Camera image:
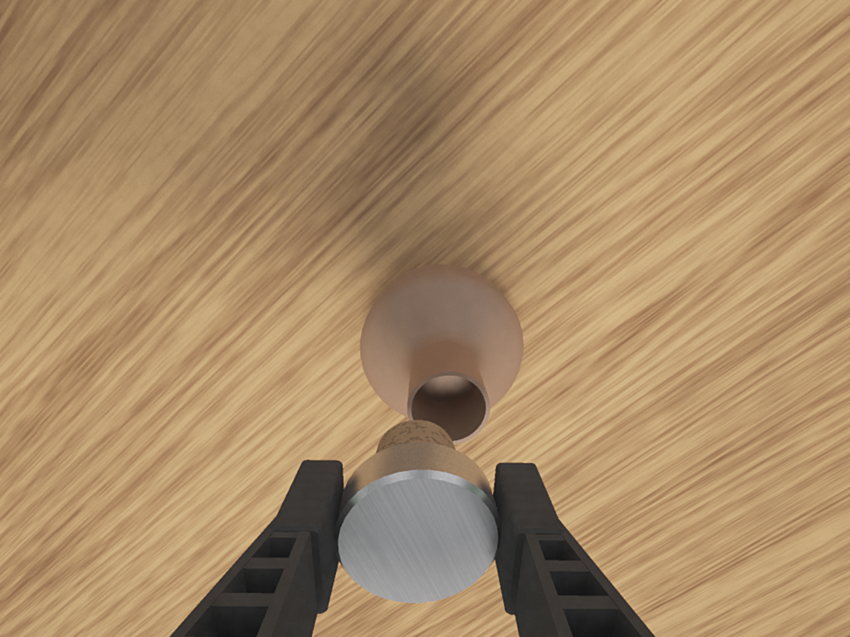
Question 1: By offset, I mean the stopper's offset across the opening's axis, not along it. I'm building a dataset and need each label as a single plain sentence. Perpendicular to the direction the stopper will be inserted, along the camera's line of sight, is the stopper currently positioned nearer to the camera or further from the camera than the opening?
It is positioned nearer to the camera.
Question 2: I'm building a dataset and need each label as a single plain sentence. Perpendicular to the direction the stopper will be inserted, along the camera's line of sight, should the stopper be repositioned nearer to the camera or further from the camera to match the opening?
It should be repositioned further from the camera.
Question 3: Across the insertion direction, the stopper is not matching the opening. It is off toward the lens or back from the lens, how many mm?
Toward the lens, 1.7 mm.
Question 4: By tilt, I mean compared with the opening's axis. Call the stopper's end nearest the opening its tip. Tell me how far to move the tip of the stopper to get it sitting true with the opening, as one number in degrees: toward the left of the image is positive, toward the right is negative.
-3°
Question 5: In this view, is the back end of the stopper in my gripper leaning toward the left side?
No
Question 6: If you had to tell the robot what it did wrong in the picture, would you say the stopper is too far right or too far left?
I'd say it's too far left.
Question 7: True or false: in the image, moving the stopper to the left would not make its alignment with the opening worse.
False
